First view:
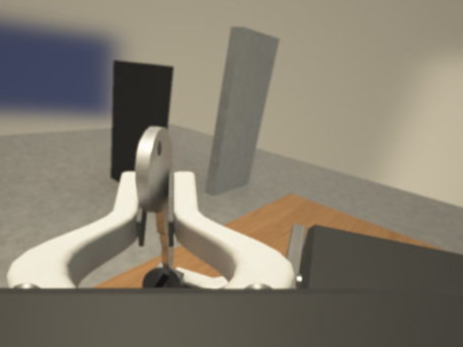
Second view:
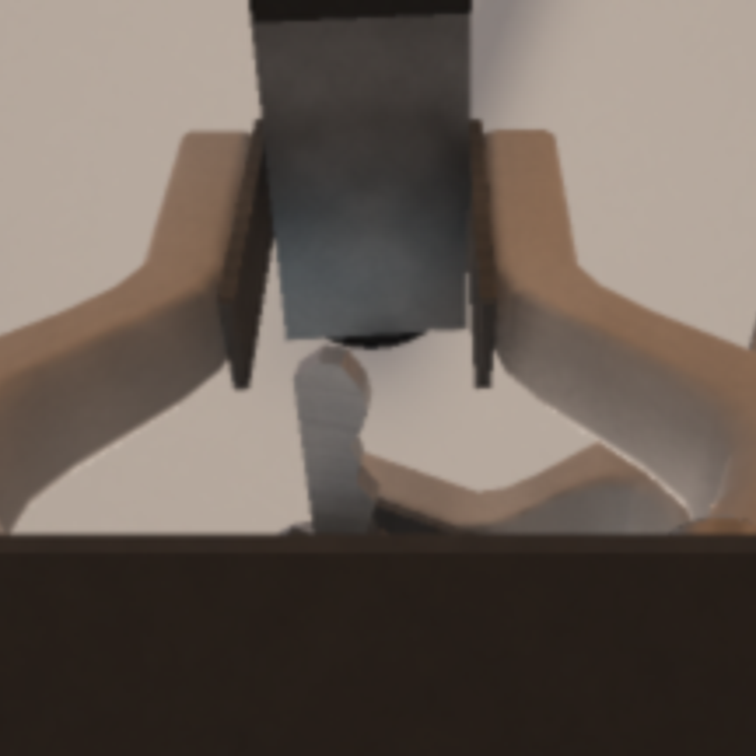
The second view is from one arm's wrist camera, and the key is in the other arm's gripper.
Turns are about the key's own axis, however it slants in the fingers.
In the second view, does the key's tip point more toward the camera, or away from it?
toward
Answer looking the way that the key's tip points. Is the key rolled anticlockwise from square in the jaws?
no
